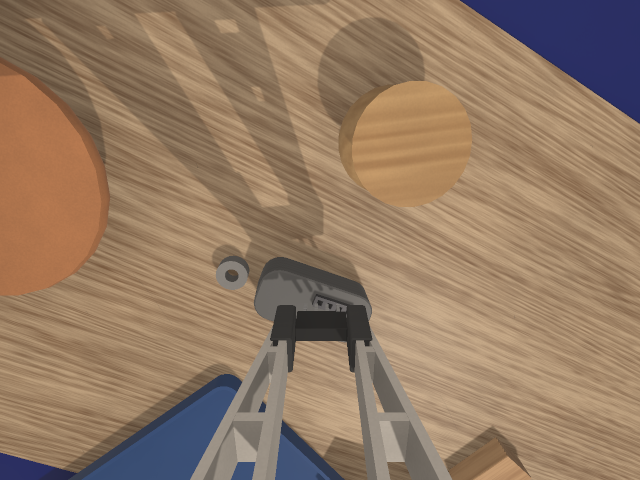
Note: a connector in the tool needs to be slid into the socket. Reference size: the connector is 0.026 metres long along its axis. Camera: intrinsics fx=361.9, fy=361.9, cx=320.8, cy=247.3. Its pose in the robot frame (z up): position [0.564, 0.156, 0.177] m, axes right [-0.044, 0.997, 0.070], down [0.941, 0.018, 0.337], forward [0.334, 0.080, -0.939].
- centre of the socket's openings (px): (334, 307)
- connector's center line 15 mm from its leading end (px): (321, 321)
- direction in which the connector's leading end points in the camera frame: [0.01, -0.32, 0.95]
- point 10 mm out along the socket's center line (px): (336, 318)
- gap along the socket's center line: 3.7 mm
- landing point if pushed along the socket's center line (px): (321, 301)
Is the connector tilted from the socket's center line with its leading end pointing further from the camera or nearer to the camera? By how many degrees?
further, 2.1°
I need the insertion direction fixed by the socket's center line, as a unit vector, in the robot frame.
[0.00, 0.00, -1.00]
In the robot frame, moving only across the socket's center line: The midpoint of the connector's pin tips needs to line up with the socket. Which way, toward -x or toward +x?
+x
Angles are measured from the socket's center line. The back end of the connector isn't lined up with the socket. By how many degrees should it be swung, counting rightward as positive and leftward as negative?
+4.3°
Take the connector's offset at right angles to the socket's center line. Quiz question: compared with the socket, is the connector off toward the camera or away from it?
Toward it
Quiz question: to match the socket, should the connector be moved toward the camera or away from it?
Away from it
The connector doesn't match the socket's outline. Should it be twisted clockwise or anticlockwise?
clockwise
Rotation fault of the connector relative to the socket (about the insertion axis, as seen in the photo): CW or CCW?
CCW
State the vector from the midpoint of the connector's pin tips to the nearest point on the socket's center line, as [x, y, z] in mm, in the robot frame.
[3.4, 6.5, 0.0]
